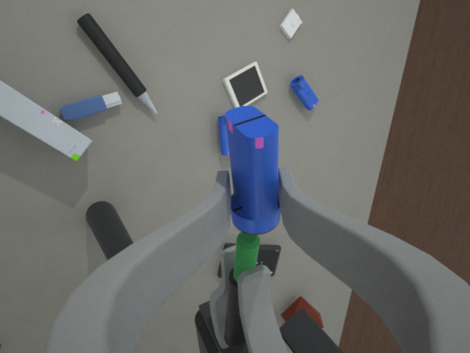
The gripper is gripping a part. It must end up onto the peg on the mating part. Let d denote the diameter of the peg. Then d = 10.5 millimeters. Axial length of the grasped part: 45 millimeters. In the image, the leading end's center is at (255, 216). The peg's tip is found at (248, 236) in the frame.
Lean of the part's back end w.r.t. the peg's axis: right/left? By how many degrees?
left, 8°

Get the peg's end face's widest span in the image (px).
15 px

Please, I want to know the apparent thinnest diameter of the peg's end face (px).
12 px

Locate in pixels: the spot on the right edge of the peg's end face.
(256, 238)

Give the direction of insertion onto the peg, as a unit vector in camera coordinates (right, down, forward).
[-0.05, 0.79, 0.62]

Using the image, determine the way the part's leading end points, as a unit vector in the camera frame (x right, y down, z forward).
[0.08, 0.78, 0.62]

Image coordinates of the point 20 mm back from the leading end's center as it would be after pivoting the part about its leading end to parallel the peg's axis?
(260, 179)

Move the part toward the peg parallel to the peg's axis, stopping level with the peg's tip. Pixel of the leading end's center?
(252, 236)

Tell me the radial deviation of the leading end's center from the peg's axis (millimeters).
2.0 mm
